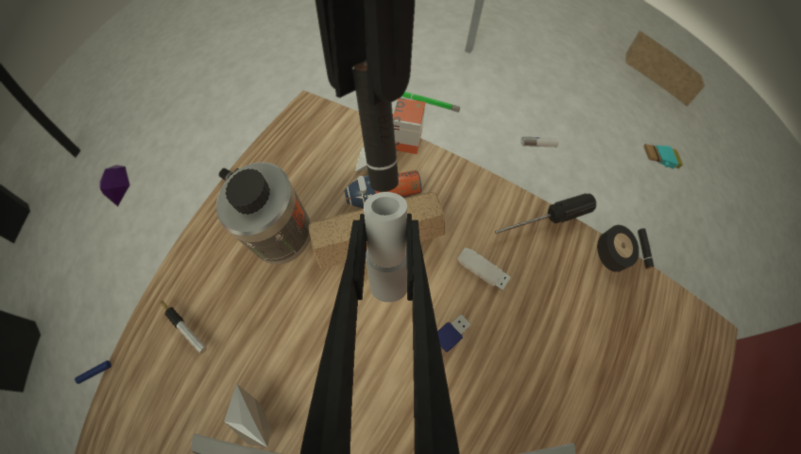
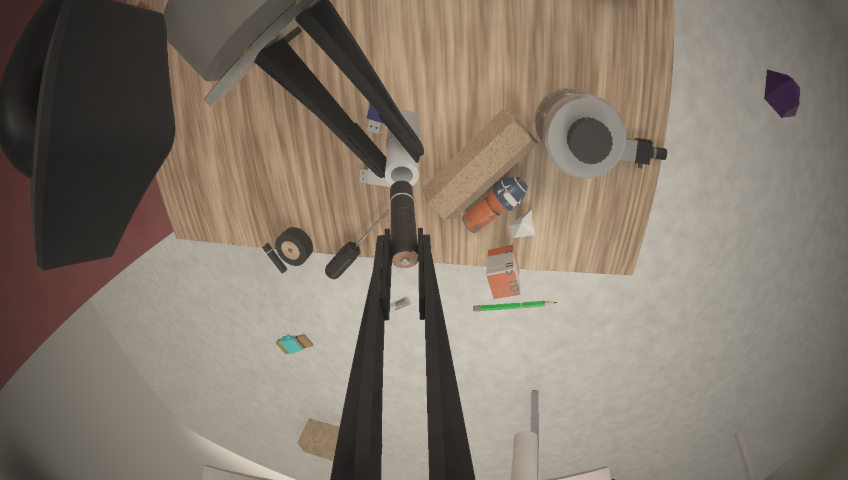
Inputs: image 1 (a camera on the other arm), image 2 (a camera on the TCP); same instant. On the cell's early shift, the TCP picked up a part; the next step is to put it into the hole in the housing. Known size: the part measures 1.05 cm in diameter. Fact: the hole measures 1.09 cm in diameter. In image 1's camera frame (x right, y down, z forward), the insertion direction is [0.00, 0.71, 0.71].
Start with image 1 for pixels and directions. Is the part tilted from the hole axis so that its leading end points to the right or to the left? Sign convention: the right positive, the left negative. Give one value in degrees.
4
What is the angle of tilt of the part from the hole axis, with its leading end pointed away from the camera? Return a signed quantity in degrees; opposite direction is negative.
-1
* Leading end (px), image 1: x=384, y=183
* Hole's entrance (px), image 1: x=385, y=205
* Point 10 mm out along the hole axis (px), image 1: x=384, y=185
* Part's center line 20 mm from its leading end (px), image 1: x=378, y=135
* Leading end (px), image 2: x=401, y=188
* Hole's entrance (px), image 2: x=401, y=175
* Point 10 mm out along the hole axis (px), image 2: x=401, y=188
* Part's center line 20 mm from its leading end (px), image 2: x=402, y=217
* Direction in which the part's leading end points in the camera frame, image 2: [-0.08, -0.71, 0.69]
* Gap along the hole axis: 11 mm
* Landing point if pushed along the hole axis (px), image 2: x=401, y=175
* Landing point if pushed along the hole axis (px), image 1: x=385, y=205
